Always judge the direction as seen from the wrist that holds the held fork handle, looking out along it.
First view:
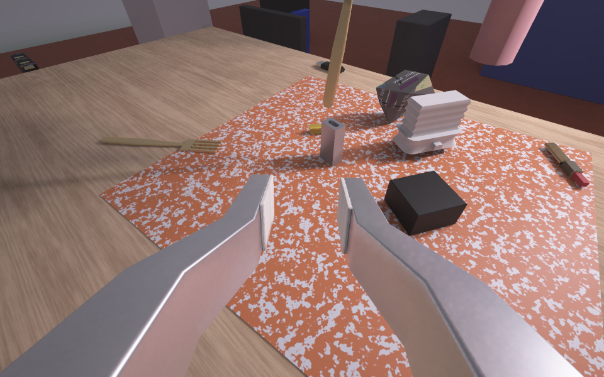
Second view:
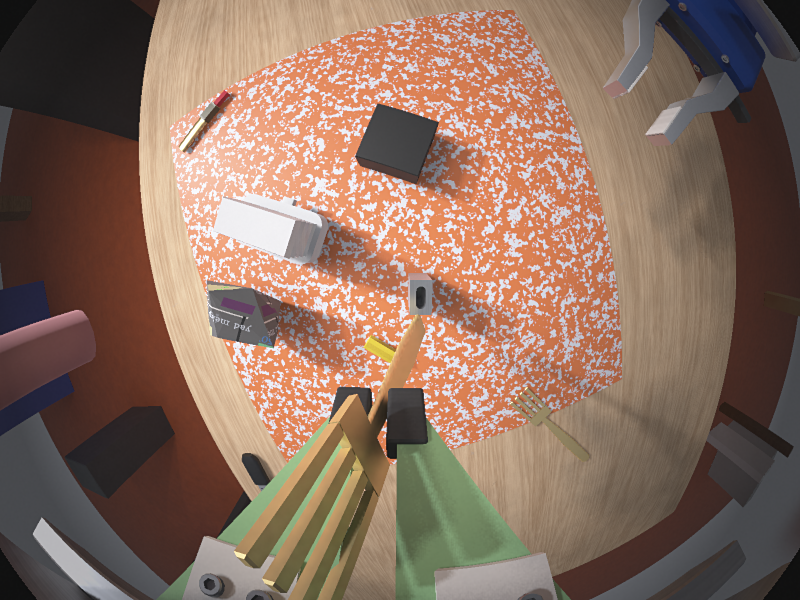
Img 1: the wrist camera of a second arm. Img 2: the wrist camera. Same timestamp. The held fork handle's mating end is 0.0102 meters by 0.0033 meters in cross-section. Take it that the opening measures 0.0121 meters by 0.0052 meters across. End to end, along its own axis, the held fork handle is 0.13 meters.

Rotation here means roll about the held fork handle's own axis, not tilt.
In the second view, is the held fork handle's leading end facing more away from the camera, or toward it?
away

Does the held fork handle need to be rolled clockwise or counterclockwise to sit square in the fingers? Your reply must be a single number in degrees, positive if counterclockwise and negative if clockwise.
-19.8

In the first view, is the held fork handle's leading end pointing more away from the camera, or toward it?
away
